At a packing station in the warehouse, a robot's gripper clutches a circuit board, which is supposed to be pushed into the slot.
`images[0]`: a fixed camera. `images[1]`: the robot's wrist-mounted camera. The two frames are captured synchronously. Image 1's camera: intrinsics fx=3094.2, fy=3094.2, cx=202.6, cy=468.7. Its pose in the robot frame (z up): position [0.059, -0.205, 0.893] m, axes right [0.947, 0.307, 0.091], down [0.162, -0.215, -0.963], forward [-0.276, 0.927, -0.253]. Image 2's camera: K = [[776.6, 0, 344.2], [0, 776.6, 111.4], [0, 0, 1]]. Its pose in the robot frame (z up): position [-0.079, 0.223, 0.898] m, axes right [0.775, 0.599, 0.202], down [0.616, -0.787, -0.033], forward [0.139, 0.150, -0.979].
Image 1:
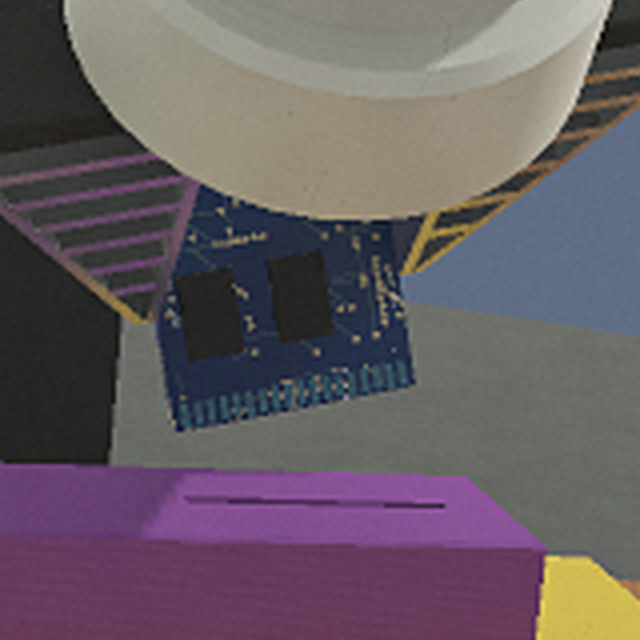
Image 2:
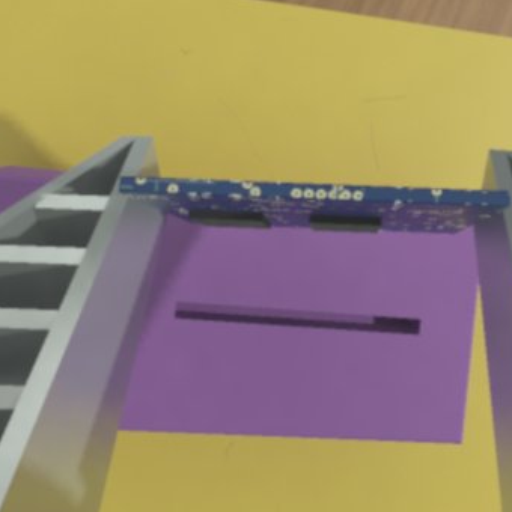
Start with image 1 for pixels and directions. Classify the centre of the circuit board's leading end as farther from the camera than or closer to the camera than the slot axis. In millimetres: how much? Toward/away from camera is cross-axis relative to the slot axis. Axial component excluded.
15 mm farther

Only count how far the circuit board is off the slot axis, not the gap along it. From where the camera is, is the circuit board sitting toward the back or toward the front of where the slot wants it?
back

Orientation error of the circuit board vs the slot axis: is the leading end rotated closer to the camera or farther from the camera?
closer

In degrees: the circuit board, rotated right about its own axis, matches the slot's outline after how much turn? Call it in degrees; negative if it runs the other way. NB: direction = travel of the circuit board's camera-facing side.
-3

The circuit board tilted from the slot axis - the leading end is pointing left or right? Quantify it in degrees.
15 degrees right
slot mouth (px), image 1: (316,502)
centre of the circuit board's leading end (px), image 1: (295,408)
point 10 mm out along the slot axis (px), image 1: (323,435)
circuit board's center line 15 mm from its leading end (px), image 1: (279,309)
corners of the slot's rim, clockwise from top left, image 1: (184,496), (442,503), (447,508), (188,501)
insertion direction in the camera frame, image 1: [-0.09, 0.96, 0.25]
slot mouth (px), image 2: (301,318)
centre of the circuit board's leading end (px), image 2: (323,223)
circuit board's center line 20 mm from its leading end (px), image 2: (319,209)
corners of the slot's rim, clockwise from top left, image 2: (176,301), (420,319), (419,335), (174,318)
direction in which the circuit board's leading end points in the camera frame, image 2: [0.00, 0.22, 0.98]
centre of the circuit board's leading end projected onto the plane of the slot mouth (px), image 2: (312,216)
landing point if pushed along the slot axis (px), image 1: (288,473)
